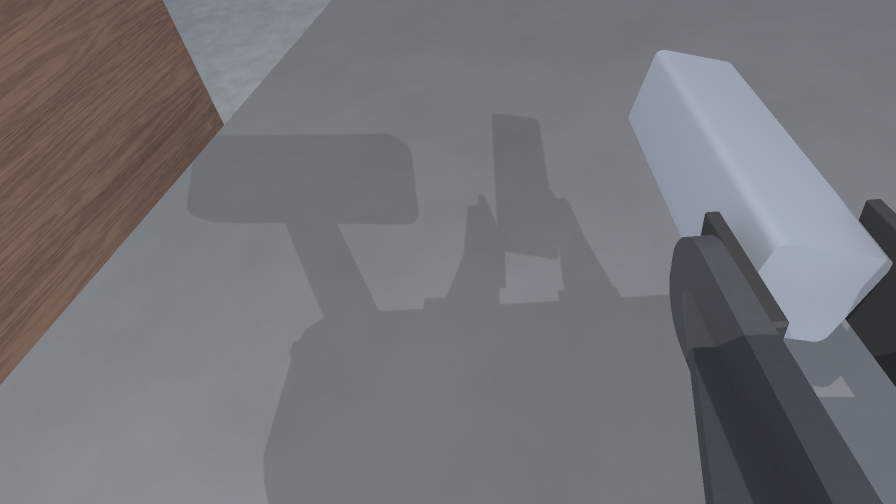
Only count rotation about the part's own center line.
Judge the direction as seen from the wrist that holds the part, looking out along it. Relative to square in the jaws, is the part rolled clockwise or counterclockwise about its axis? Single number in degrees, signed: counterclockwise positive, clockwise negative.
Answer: -16
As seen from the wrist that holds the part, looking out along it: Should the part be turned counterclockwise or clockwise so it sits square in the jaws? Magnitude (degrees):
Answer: counterclockwise, 16°
